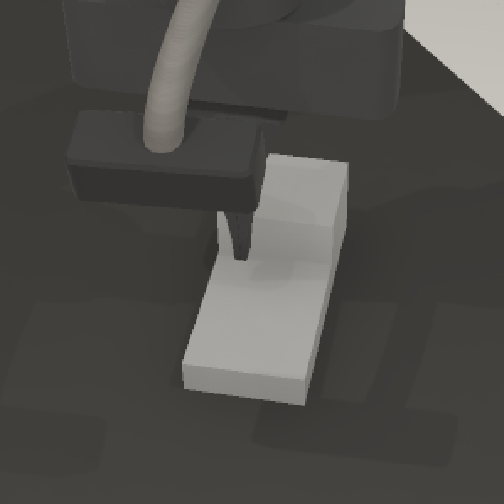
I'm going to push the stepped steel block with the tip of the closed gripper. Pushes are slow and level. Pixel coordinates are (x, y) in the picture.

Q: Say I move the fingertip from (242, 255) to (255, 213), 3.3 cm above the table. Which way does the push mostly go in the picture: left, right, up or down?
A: up

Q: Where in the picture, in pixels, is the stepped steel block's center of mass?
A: (275, 258)

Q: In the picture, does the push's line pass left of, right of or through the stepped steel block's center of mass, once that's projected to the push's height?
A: Left of it

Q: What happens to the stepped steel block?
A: It slides, and turns clockwise by about 5° (seen from above).
